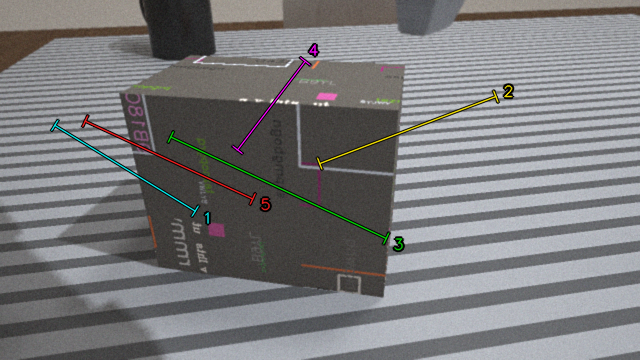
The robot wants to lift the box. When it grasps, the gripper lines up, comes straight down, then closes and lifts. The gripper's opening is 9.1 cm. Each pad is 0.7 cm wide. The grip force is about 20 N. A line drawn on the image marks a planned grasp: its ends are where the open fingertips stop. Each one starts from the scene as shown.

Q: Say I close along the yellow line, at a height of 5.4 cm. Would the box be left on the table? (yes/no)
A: yes

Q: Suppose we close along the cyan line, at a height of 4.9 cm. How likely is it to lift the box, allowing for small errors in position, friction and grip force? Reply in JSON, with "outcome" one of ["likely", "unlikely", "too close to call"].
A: {"outcome": "unlikely"}

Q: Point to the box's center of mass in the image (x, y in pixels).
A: [280, 167]

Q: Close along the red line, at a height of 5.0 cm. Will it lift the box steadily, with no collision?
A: No

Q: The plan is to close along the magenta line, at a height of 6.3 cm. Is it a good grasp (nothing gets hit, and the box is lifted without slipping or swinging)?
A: Yes.
